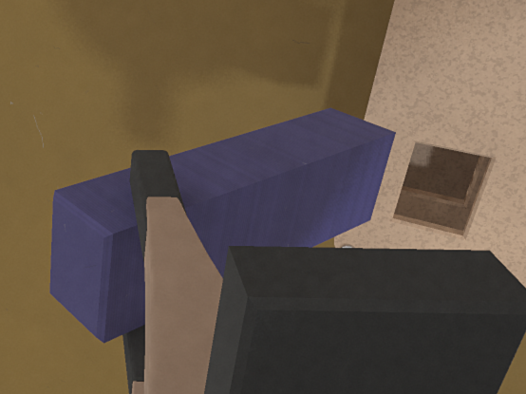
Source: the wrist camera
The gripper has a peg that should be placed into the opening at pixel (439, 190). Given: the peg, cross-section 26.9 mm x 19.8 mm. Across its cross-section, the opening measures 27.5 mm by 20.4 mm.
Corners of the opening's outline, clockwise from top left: [415, 143], [491, 159], [463, 237], [392, 219]
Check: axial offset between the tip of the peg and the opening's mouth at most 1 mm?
No
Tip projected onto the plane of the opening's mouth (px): [365, 128]
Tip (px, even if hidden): [353, 162]
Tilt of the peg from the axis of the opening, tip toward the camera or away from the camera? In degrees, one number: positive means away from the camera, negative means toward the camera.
3
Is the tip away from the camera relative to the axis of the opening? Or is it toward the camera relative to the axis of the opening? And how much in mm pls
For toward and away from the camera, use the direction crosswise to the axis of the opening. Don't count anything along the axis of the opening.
Toward, 17.0 mm
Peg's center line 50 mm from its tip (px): [230, 209]
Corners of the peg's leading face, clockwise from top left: [335, 112], [393, 133], [370, 213], [317, 188]
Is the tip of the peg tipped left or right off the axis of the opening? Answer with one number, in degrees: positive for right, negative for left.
27
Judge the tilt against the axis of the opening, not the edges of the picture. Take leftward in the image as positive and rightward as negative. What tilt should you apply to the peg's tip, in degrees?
27°
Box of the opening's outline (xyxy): [392, 143, 491, 237]
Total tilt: 27°
